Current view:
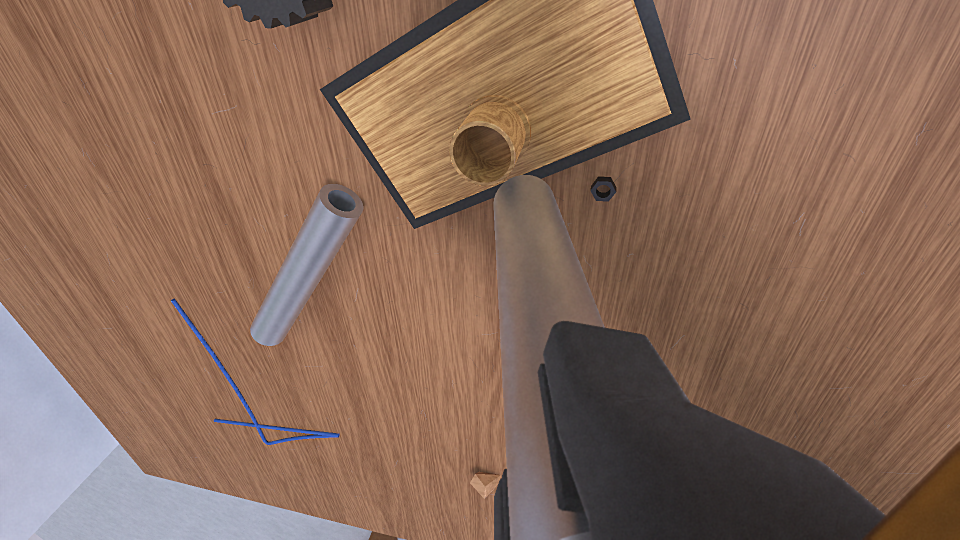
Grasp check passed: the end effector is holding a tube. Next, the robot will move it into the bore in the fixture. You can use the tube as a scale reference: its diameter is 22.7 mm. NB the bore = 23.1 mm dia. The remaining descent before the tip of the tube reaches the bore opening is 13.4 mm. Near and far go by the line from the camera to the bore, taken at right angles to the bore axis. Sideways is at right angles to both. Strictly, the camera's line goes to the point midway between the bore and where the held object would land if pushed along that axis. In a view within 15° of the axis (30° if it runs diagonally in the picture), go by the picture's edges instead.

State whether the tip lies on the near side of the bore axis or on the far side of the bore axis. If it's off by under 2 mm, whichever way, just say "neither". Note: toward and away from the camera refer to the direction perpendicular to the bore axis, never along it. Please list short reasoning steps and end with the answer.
Tip at x=524, y=204, bore at x=481, y=155
Gap along the axis ≈ 13.4 mm
Pushed straight in, it lands at x=529, y=188
Its miss has a component of 9.5 px to the far side
Scale that way ≈ 2.34 px/mm
Offset = 9.5 / 2.34 = 4.1 mm
Answer: far side

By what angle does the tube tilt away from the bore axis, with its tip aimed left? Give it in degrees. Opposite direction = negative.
9

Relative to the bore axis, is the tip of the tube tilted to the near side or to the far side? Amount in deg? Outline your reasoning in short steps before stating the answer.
Tip at x=524, y=204
50 mm back along its center line: x=537, y=269
If it were straight, that would be at x=495, y=287
The difference has a component of 30.6 px to the near side
At about 2.79 px/mm, that's 30.6 / 2.79 = 11.0 mm
Its back end leans asin(11.0 / 50) = 13° that way, so its tip points to the far side
Answer: 13° to the far side
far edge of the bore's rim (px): x=471, y=179
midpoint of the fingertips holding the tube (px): x=563, y=428
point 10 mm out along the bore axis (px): x=475, y=166
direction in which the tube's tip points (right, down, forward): [0.00, -0.48, 0.88]
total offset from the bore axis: 22.7 mm
